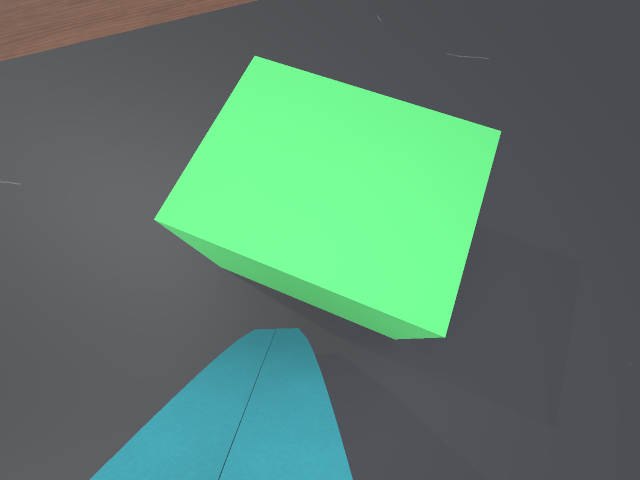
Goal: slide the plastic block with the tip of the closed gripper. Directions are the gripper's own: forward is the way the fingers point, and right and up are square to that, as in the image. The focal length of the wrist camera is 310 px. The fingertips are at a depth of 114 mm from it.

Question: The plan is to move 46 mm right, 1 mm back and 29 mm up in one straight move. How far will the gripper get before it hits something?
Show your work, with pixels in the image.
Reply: Path of the gripper's tip: [278, 349] to [405, 271]
Height above the table: 12 mm to 26 mm
After 15 mm, a finger hits the plastic block at [332, 307].
Answer: About 15 mm
